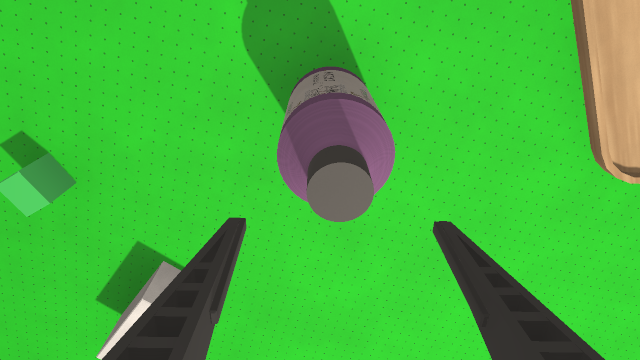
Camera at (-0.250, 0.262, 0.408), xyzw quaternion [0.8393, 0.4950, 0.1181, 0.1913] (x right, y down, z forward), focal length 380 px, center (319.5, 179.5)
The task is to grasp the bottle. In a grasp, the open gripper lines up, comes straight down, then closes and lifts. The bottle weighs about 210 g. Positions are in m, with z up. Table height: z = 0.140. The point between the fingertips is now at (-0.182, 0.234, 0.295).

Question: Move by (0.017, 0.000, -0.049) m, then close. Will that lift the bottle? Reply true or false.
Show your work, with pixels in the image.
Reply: Open fingertips: (282, 195) and (417, 197)
Their height above the table: 0.106 m
Way in: clear.
The fingers overlap it by 0.023 m from their tips.
They meet a corner or a slope.
That's too steep for friction to hold.
Answer: false
